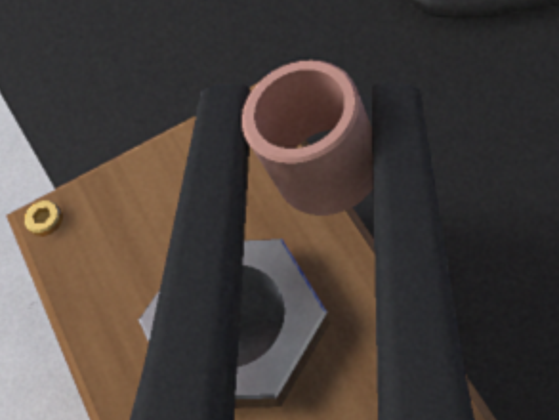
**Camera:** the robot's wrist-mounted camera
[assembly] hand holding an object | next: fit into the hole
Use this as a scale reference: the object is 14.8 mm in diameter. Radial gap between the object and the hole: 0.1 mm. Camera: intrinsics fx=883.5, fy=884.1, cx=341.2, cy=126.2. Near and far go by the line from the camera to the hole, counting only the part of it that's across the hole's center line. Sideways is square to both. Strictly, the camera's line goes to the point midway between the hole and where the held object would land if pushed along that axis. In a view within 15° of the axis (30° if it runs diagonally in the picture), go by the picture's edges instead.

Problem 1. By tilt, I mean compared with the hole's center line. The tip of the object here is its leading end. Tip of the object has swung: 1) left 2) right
2

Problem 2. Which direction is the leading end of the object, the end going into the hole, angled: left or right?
right

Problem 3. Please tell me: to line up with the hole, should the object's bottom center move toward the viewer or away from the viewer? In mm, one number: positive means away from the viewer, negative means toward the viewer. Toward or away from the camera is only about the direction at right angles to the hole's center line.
-9.8

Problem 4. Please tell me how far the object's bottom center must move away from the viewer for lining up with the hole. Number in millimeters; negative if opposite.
-9.8
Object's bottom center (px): (328, 166)
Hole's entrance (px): (231, 314)
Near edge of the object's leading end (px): (346, 210)
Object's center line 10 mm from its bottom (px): (308, 127)
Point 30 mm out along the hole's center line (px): (176, 218)
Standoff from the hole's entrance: 12.3 mm
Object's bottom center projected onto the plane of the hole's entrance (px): (337, 207)
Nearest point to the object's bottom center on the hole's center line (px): (211, 280)
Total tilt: 8°
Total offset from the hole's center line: 21.6 mm
